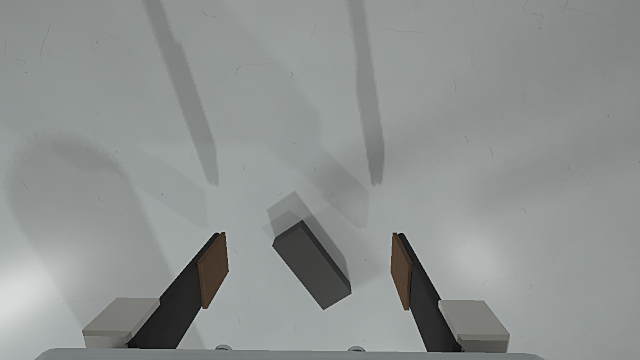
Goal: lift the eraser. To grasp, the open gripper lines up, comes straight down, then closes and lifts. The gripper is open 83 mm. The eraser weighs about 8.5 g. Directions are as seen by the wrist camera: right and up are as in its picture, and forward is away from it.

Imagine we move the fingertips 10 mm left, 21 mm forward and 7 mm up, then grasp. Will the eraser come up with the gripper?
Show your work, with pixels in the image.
Open fingertips: [220, 231] and [365, 231]
Their height above the table: 2 mm
Way in: clear.
The fingers overlap it by 8 mm from their tips.
Width at the pads: 27 mm
Once gripped, the pads press on it about 10° from head-on.
Weight: about 8.5 g
Center of mass: [312, 265], 19 mm horizontally from the middle of where it's gripped
The pads can hold that.
Answer: Yes

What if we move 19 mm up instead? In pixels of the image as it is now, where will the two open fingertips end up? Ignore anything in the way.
[227, 214] and [391, 214]

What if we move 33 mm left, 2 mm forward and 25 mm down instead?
[163, 298] and [324, 300]

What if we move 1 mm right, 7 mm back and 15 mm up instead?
[225, 223] and [396, 223]

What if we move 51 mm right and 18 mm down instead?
[328, 287] and [493, 288]
